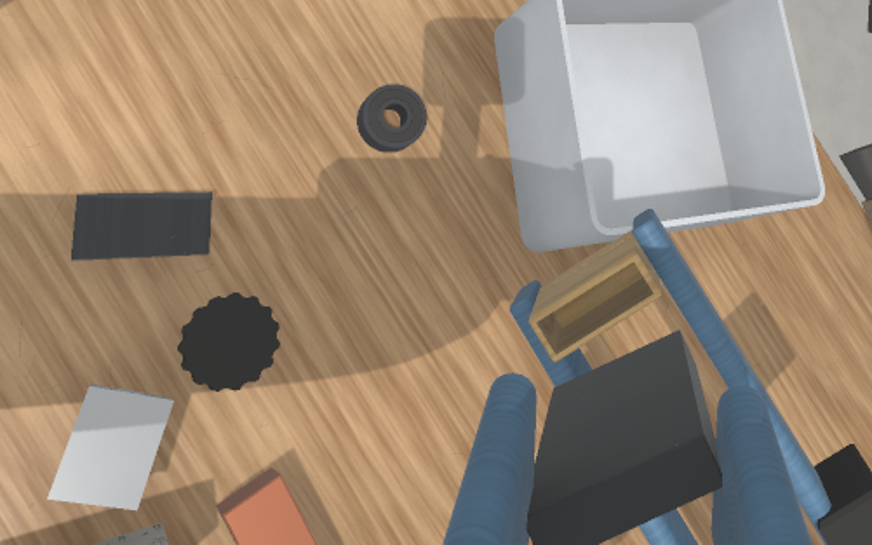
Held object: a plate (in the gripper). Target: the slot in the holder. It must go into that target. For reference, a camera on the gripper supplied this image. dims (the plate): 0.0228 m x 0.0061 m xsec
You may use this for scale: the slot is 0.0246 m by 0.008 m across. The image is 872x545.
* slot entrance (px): (594, 308)
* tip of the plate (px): (624, 376)
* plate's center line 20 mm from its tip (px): (624, 420)
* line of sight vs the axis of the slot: 16.2°
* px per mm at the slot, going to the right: 4.7
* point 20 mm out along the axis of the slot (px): (591, 338)
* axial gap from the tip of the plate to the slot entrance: 44.1 mm
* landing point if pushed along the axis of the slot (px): (625, 299)
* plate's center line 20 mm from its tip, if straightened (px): (624, 428)
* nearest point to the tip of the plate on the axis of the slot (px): (585, 386)

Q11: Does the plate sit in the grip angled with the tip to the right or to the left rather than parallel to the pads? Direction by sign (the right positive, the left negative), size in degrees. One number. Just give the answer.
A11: 0.8

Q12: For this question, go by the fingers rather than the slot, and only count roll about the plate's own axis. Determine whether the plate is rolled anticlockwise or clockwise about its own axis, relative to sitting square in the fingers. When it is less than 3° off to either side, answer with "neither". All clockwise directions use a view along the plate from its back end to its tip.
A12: anticlockwise

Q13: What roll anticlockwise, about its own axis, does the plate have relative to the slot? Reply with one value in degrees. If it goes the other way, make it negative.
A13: -7.3

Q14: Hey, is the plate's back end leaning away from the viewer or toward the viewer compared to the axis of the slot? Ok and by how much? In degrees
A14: 2.8° toward

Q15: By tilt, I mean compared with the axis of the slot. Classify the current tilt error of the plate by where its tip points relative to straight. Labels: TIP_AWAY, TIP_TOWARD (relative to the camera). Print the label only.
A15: TIP_AWAY

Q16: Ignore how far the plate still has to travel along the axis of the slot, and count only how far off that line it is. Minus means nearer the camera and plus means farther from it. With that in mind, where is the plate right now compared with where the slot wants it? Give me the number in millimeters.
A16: -2.3 mm

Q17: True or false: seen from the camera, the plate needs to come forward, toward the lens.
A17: False
